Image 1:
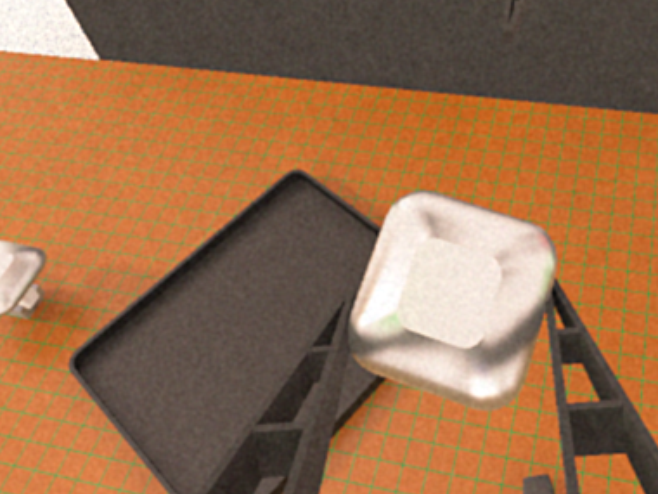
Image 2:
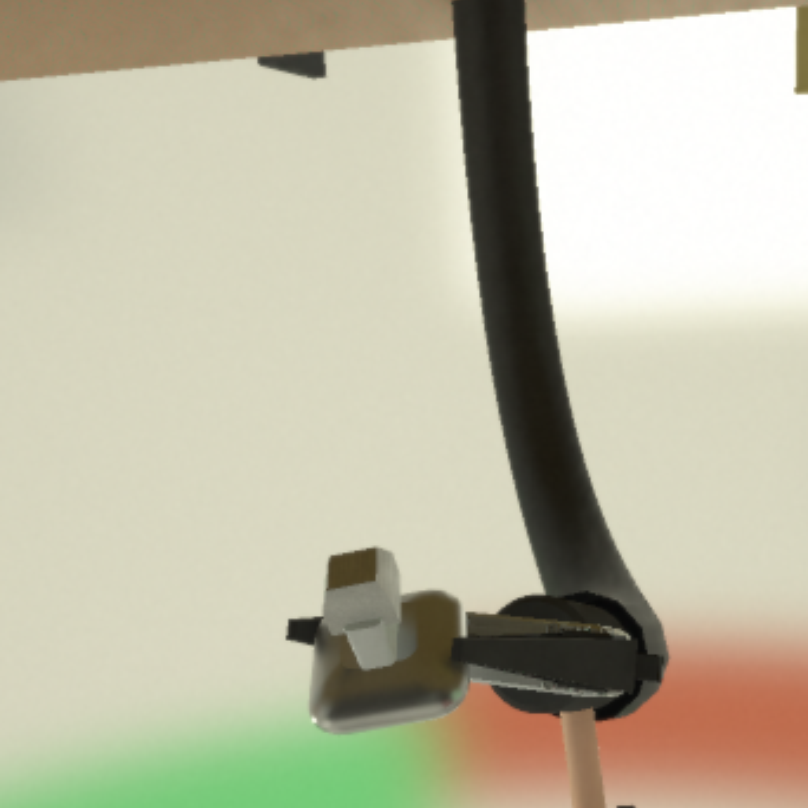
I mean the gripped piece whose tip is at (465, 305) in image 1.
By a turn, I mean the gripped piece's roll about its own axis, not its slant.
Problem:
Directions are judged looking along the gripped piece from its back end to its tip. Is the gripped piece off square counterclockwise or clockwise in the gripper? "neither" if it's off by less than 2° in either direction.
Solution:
clockwise
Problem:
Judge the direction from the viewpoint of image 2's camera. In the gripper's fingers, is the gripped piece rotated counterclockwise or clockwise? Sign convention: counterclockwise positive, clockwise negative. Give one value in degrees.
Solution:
+22
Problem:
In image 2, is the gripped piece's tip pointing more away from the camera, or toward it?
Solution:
toward
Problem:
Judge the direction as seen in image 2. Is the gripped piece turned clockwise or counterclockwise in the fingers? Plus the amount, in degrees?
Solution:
22° counterclockwise
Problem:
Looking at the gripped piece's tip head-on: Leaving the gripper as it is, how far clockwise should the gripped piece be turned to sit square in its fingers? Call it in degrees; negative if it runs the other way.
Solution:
+22
